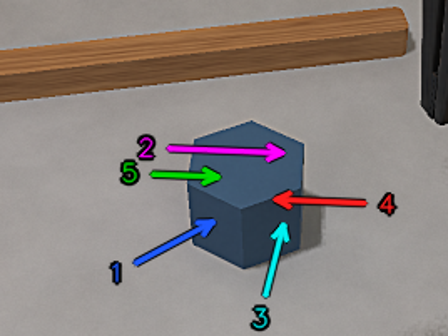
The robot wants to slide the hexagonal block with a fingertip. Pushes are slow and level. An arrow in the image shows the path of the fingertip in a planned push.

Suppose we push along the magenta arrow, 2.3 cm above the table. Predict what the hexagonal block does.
It slides, and turns clockwise by about 25° (seen from above).

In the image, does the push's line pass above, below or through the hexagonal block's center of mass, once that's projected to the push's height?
Above it

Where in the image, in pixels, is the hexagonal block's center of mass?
(247, 194)

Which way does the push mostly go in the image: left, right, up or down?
right

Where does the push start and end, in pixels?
From (169, 148) to (281, 152)
